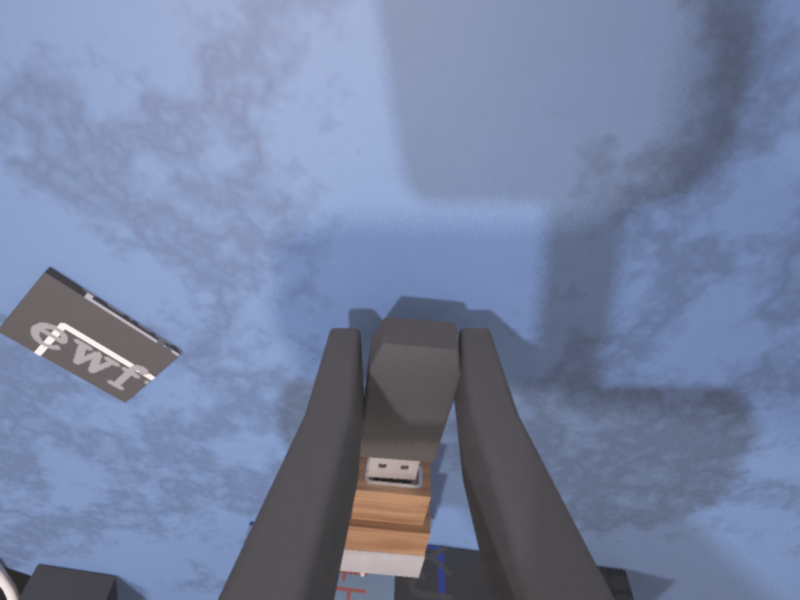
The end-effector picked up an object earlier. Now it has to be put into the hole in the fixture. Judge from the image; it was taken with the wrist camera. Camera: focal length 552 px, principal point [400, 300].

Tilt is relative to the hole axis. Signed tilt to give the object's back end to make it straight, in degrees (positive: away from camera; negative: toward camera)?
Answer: +5°

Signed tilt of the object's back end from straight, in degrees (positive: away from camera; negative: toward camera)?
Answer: -5°

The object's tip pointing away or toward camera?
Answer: away

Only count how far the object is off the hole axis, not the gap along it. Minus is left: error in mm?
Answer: -1 mm
